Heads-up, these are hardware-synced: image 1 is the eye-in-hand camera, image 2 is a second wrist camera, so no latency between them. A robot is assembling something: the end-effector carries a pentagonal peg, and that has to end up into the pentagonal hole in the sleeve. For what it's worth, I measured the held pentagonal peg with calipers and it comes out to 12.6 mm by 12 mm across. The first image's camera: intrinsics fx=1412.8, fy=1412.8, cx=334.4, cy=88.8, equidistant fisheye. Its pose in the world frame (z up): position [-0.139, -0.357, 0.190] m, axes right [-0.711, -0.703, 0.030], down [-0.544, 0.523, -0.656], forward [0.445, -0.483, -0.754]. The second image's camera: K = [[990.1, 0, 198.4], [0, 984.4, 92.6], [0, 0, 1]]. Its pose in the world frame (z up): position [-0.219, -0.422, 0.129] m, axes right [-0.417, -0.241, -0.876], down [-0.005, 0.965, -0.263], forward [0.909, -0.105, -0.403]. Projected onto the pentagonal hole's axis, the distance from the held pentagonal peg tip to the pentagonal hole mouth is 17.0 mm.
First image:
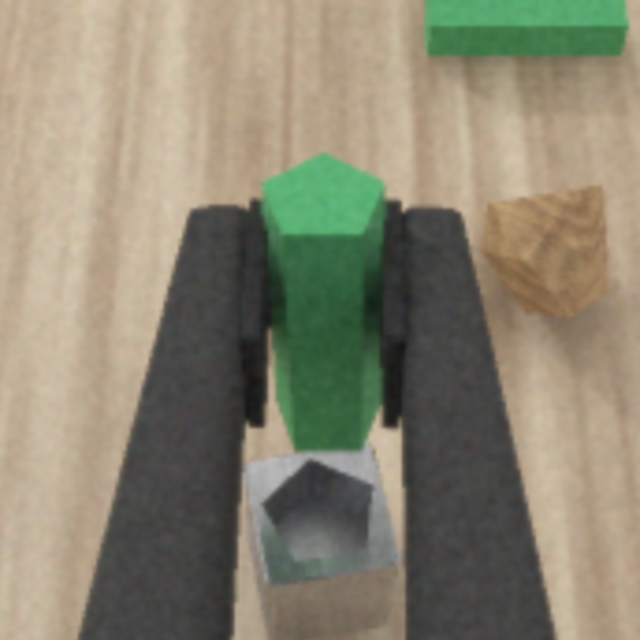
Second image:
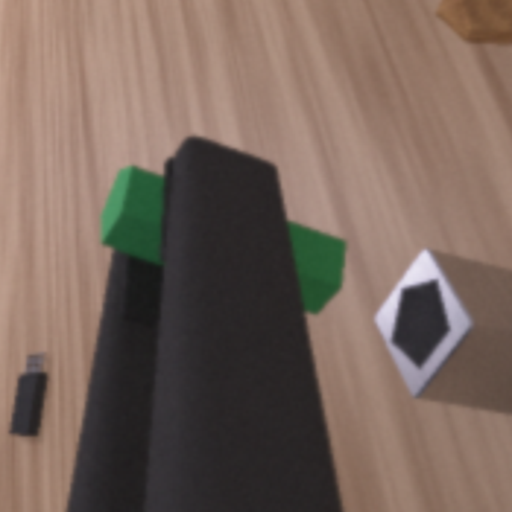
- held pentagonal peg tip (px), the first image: (328, 415)
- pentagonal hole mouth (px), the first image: (321, 511)
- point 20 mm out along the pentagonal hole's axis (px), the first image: (324, 441)
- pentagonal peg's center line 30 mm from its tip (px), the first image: (324, 238)
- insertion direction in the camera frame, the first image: [-0.03, 0.66, 0.75]
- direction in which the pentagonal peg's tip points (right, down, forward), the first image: [0.01, 0.77, 0.63]
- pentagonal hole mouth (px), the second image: (419, 321)
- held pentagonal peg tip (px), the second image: (327, 274)
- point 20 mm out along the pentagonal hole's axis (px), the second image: (316, 299)
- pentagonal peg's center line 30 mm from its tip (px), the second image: (152, 214)
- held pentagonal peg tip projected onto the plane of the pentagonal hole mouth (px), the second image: (412, 293)
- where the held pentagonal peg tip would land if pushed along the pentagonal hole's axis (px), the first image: (325, 476)
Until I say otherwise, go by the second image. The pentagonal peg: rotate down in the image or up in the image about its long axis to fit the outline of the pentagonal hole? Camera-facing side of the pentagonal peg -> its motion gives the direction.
up
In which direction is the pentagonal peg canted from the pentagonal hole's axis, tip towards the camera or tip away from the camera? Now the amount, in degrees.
towards, 8°
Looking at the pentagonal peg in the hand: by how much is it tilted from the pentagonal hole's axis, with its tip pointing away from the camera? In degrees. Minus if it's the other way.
-8
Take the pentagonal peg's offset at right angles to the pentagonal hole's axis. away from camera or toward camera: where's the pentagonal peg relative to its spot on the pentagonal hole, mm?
away from camera, 2.9 mm
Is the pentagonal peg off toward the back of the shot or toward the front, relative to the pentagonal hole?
Toward the back
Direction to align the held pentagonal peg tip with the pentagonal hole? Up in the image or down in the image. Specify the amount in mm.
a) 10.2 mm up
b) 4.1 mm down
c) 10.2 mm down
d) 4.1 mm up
b
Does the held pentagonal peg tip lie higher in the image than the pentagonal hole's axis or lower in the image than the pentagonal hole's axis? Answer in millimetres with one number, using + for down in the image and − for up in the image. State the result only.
-4.1
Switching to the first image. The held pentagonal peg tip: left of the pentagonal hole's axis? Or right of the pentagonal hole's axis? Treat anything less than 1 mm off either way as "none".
none
